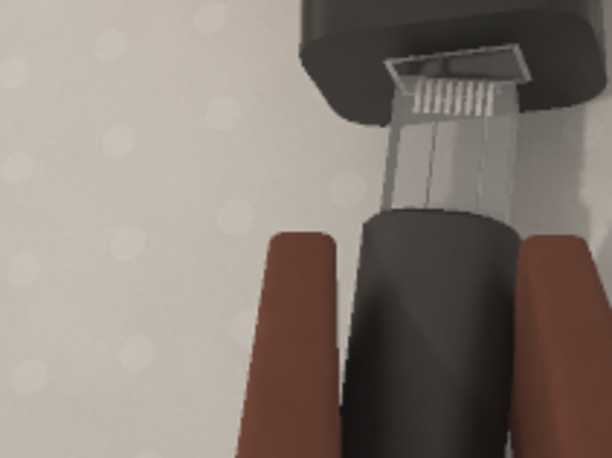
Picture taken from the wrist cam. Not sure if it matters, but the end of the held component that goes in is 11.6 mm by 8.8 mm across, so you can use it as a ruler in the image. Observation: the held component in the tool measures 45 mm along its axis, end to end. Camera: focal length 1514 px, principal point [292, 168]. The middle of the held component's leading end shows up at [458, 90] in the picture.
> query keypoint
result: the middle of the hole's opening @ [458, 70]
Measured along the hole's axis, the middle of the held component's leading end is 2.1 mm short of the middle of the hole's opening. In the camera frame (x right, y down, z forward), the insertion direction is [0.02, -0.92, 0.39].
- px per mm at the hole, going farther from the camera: 4.5
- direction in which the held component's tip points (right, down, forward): [0.14, -0.93, 0.35]
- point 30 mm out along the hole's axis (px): [465, 363]
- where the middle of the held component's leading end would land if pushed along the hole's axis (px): [458, 71]
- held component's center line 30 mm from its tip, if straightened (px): [466, 386]
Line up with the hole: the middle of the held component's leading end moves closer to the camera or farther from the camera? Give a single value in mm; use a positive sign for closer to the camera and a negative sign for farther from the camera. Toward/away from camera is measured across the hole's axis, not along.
0.1
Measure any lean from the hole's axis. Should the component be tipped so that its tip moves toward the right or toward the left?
Its tip should move toward the left.
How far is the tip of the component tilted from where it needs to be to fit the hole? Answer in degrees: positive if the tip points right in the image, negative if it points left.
+6.8°
